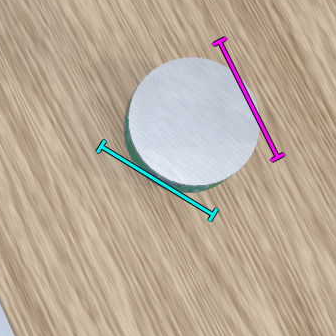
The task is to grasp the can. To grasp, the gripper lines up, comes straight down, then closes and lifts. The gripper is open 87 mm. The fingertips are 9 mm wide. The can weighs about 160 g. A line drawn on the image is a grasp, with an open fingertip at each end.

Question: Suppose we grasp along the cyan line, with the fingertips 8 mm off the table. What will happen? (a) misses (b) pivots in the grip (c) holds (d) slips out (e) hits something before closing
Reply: d
